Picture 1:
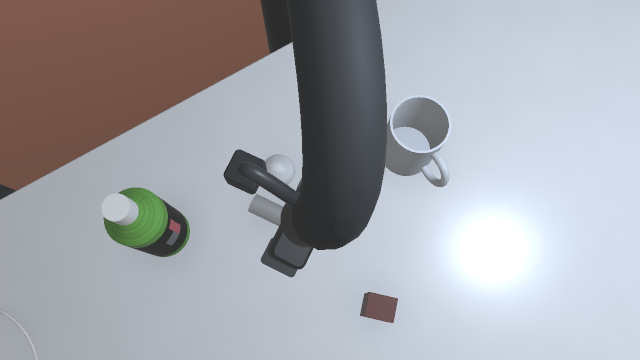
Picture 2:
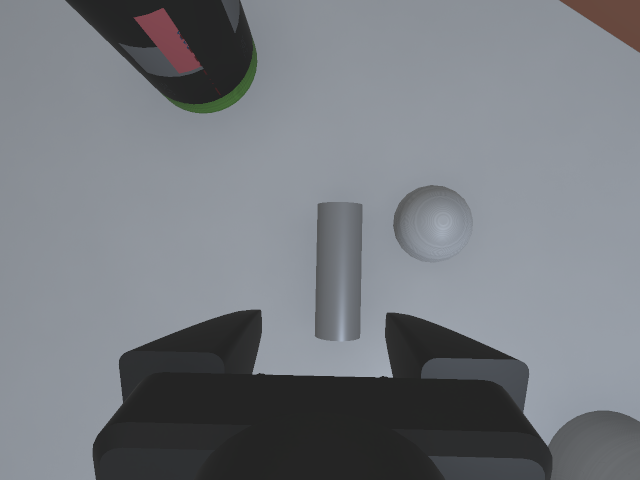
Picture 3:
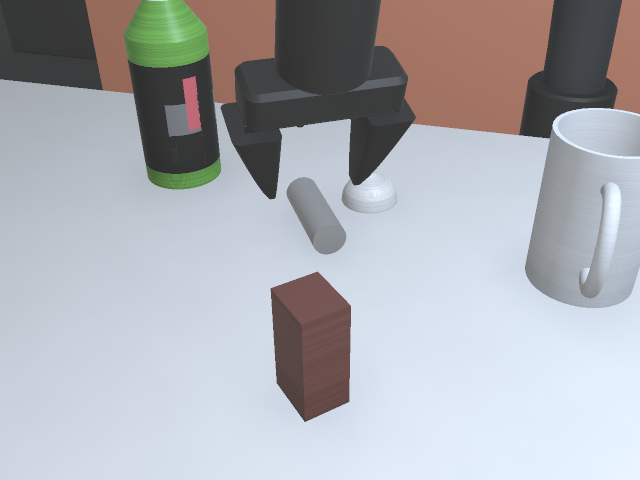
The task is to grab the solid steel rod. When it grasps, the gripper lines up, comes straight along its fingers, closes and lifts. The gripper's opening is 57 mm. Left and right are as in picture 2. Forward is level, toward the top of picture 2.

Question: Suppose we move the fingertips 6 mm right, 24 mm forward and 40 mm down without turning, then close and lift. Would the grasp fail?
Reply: No.

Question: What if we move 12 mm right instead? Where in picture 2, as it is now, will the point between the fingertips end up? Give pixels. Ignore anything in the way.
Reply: [349, 323]

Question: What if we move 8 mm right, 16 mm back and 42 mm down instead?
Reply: [337, 338]

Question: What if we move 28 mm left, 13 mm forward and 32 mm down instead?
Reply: [273, 288]

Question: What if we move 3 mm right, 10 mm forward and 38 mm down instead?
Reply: [328, 293]
